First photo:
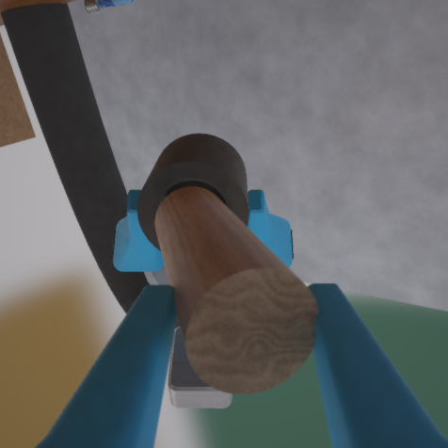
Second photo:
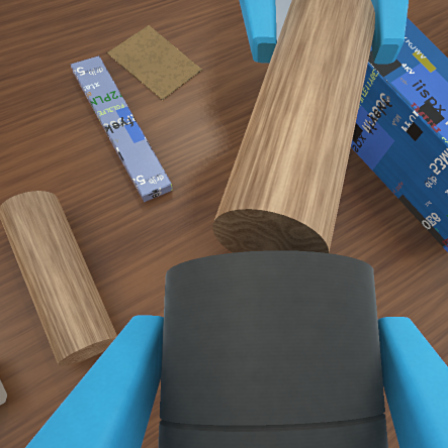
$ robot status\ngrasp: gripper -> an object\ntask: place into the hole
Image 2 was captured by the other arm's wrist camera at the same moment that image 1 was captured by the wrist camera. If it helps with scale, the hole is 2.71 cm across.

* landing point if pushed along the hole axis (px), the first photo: (193, 211)

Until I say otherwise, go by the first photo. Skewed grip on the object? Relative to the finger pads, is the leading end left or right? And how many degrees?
15.4° left
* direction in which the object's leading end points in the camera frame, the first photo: [-0.25, -0.25, 0.94]
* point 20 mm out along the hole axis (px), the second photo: (268, 191)
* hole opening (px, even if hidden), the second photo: (270, 277)
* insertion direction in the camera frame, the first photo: [0.00, -0.44, 0.90]
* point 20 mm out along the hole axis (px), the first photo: (187, 241)

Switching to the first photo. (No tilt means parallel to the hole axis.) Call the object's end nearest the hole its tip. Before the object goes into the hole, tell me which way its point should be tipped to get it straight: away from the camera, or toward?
Toward

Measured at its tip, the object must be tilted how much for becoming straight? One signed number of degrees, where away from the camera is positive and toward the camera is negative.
-14.5°

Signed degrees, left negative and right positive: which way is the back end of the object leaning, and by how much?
+11.9°

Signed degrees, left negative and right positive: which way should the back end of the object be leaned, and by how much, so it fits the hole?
-11.9°
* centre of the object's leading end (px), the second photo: (270, 243)
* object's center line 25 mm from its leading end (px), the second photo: (293, 156)
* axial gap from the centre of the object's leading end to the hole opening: 8.1 mm
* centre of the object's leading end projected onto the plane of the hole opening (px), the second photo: (270, 278)

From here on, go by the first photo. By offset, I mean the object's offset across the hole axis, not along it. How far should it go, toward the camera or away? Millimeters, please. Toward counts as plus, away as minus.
-1.3 mm

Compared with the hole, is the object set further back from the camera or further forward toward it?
Further forward
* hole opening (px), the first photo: (193, 214)
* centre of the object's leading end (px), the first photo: (191, 221)
